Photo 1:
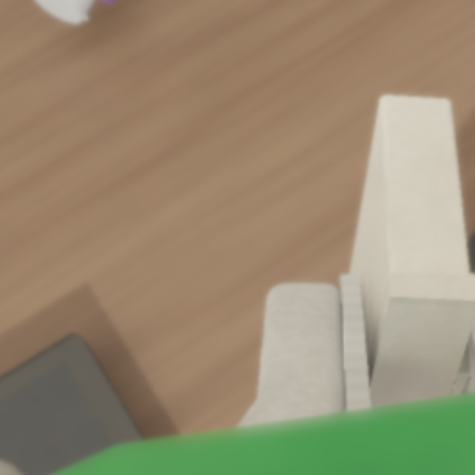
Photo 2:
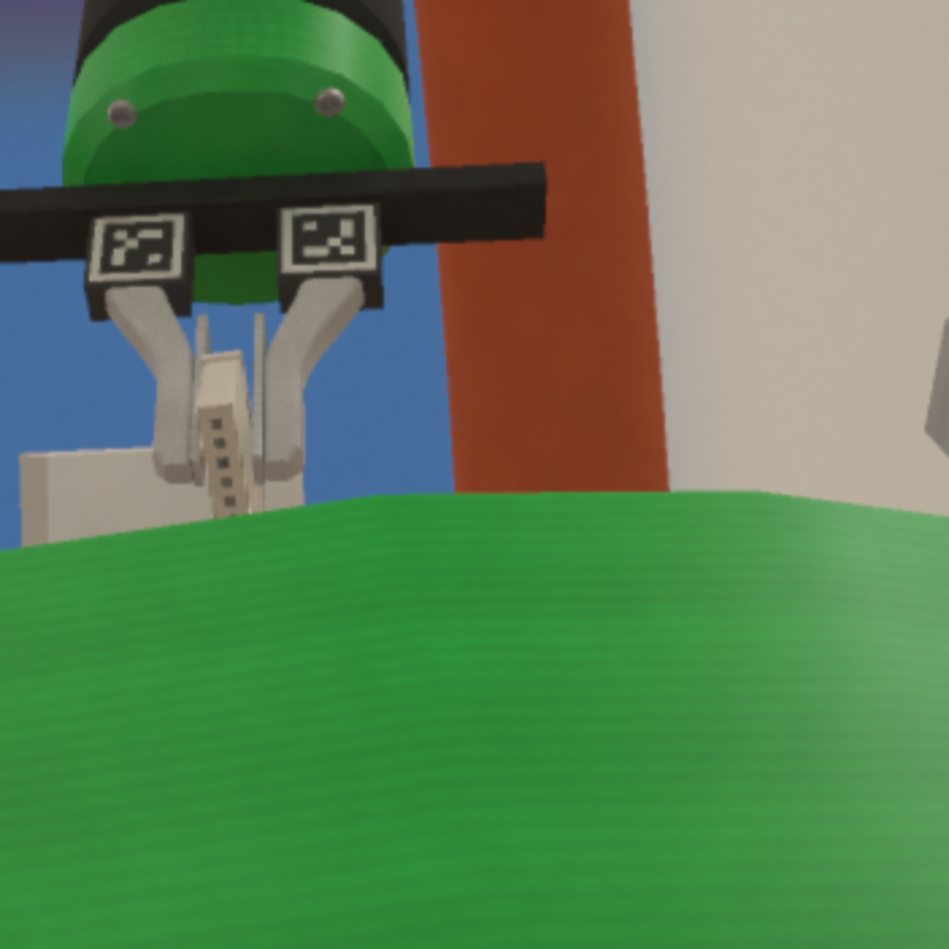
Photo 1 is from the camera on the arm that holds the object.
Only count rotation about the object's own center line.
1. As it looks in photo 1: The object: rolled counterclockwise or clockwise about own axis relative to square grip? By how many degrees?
5° clockwise

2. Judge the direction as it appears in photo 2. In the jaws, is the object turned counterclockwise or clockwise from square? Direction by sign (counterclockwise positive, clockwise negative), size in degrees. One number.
5

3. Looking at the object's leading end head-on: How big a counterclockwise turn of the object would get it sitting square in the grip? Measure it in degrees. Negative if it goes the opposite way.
-5
